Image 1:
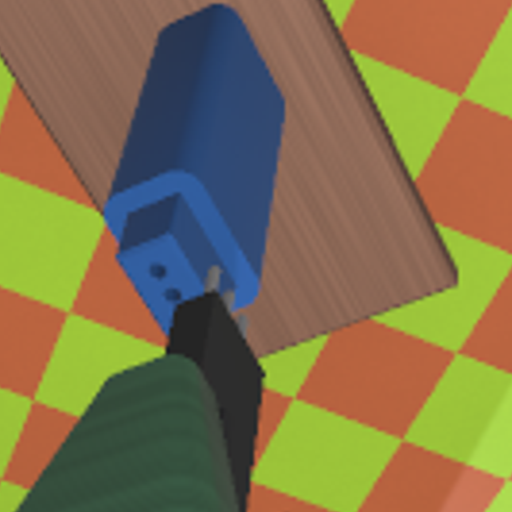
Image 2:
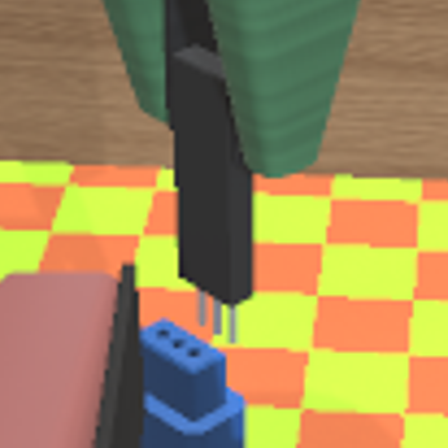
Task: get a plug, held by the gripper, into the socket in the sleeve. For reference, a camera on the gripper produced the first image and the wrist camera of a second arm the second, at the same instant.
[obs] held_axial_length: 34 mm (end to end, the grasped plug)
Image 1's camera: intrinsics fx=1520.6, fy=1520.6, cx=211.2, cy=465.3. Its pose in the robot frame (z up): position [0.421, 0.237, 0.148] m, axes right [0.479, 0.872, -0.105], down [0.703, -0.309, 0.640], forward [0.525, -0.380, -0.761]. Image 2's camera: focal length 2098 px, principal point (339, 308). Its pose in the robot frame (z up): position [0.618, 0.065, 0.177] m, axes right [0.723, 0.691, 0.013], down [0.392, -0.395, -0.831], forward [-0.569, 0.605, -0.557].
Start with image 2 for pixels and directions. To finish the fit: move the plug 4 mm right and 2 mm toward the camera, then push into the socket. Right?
Not yet. That move goes the wrong way. Shift the plug 4 mm left and 2 mm toward the camera. Then slide it straight in.
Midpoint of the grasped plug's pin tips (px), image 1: (228, 295)
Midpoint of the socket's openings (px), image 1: (172, 296)
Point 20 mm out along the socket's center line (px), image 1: (137, 451)
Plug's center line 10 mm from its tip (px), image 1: (215, 368)
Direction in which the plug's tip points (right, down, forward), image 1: [0.11, -0.64, 0.76]
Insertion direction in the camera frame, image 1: [0.11, -0.64, 0.76]
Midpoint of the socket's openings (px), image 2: (178, 342)
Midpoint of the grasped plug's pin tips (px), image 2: (217, 332)
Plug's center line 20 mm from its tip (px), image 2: (213, 176)
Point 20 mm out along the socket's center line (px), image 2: (172, 186)
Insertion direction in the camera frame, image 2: [-0.01, 0.83, 0.56]
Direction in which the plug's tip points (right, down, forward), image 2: [-0.01, 0.83, 0.56]
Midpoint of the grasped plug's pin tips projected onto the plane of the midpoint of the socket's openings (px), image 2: (217, 333)
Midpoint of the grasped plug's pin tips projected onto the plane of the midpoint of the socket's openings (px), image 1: (228, 294)
